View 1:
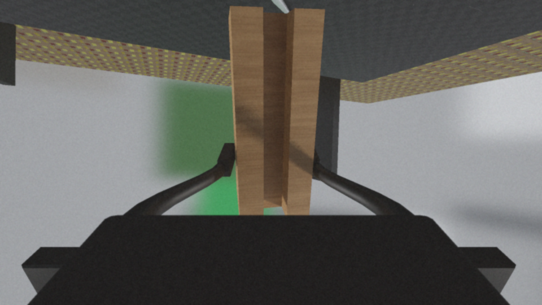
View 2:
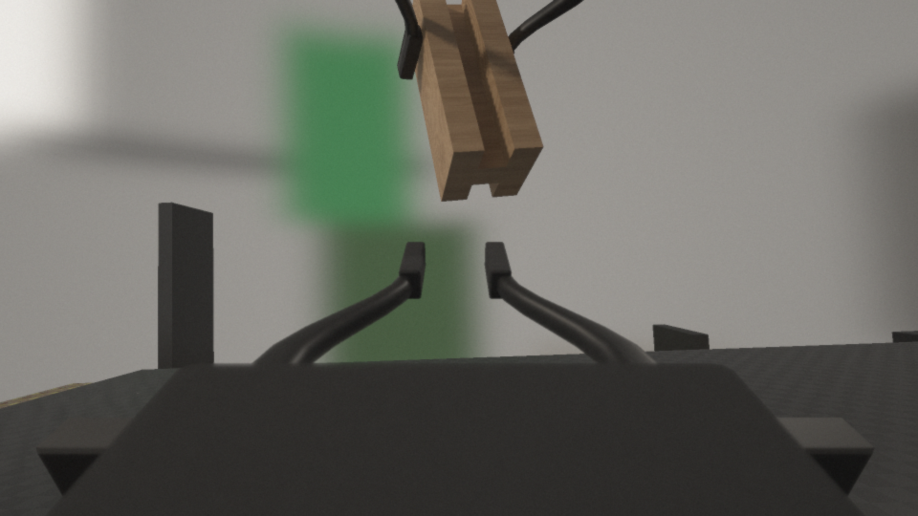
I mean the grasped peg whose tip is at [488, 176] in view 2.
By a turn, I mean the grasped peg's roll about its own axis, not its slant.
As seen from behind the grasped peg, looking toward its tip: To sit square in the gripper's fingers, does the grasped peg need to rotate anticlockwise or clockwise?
Anticlockwise
